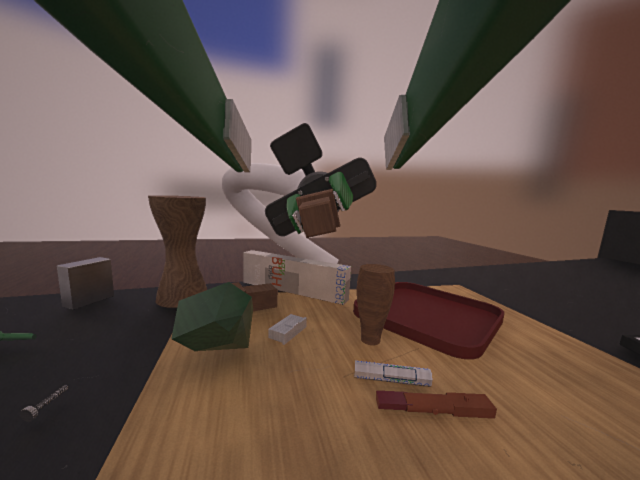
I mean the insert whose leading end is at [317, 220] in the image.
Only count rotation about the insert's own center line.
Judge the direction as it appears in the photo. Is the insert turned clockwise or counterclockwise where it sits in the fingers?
Clockwise
